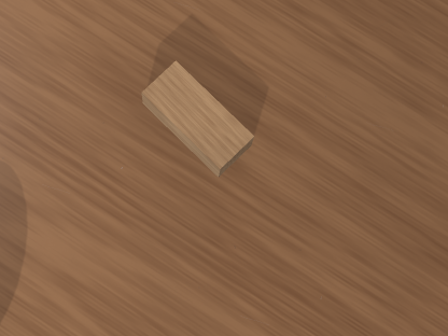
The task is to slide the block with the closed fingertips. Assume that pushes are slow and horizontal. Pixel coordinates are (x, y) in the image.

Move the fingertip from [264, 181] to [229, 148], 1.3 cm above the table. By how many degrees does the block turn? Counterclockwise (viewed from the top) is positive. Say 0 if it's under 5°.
0
